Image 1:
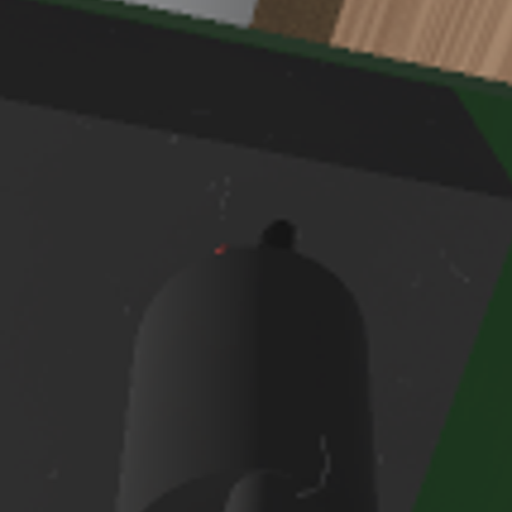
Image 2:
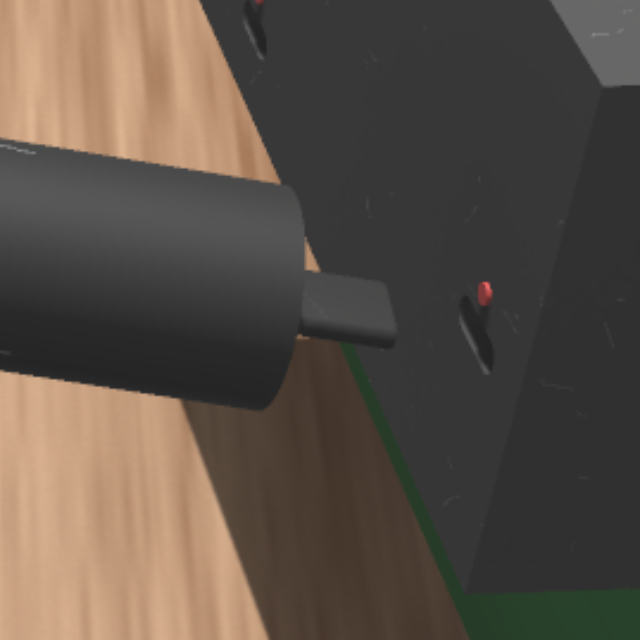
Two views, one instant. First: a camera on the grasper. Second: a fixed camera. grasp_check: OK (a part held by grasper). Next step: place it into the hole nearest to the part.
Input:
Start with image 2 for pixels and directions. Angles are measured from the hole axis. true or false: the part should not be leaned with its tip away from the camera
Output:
false
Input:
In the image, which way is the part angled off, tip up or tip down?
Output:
Tip down
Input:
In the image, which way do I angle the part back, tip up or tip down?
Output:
Tip up
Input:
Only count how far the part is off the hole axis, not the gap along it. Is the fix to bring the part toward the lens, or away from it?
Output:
Away from the lens, 3 mm.
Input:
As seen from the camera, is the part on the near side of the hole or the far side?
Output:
near
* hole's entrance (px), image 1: (271, 266)
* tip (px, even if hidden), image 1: (252, 288)
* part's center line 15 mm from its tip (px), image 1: (249, 392)
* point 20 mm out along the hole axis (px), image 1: (305, 372)
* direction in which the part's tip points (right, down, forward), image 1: [0.05, -0.70, 0.72]
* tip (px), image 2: (387, 316)
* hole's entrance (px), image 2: (476, 334)
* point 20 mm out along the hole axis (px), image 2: (250, 338)
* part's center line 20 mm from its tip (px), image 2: (157, 278)
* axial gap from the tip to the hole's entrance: 9 mm
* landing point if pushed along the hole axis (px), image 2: (489, 314)
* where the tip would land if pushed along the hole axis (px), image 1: (239, 244)
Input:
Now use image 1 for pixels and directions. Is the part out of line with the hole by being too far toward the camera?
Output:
Yes
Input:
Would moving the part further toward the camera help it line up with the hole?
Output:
No
